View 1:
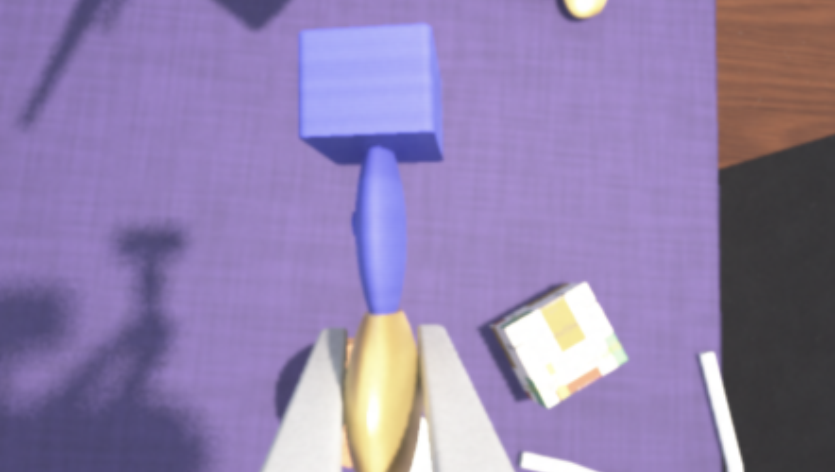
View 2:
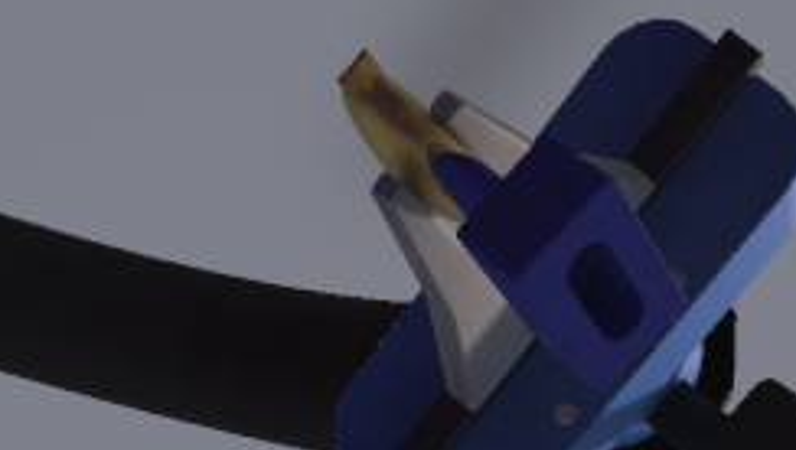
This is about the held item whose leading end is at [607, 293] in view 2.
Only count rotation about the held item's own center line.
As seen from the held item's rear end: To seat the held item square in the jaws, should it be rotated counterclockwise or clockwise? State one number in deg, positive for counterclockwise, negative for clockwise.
-7.1
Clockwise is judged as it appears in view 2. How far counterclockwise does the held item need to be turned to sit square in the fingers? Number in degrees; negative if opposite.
7.1
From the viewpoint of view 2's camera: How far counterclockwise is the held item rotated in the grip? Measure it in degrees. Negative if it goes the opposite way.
-7.1
